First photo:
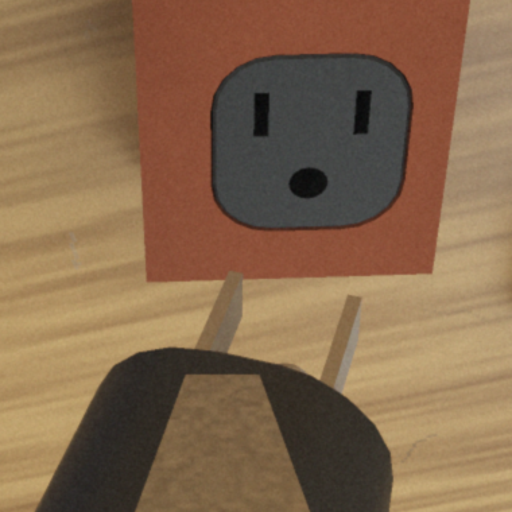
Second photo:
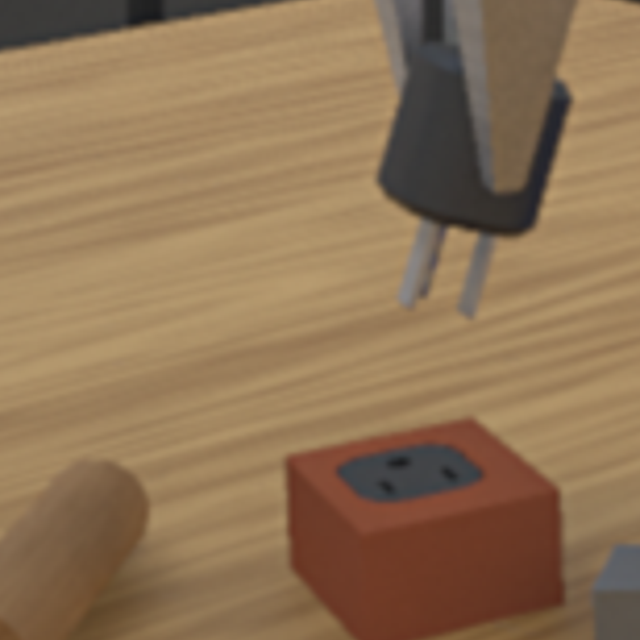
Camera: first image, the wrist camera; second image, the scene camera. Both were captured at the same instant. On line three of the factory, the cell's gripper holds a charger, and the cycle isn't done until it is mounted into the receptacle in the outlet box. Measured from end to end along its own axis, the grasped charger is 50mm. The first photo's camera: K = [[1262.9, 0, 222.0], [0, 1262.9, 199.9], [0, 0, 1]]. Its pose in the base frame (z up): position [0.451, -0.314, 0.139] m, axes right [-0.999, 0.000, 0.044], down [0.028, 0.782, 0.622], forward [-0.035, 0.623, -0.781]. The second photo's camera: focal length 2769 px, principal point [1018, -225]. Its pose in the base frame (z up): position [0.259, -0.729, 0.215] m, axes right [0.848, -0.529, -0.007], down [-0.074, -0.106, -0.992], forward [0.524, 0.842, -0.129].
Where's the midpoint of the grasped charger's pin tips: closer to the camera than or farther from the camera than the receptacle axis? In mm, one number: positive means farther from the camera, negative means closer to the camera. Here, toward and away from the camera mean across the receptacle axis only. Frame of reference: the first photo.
+1
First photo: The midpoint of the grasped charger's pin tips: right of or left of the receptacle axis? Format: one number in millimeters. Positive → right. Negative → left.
-5
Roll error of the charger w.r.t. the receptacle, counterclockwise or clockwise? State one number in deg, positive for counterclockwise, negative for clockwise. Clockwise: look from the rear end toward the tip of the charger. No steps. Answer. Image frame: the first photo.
0.0
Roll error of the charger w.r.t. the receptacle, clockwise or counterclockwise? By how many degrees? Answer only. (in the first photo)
0.0°
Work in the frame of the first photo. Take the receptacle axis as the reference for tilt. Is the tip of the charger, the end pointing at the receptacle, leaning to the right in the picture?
Yes
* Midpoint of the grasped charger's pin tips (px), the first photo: [293, 337]
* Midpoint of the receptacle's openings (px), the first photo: [310, 146]
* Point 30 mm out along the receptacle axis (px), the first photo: [337, 308]
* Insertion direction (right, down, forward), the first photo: [-0.04, -0.62, 0.78]
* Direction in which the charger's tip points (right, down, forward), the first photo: [0.29, -0.60, 0.74]
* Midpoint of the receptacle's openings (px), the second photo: [409, 472]
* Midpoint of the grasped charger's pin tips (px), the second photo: [426, 304]
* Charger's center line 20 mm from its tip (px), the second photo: [454, 206]
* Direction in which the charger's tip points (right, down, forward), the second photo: [-0.27, 0.96, -0.06]
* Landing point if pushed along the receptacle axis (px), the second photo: [431, 464]
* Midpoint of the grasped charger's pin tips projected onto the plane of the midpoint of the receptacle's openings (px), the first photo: [270, 155]
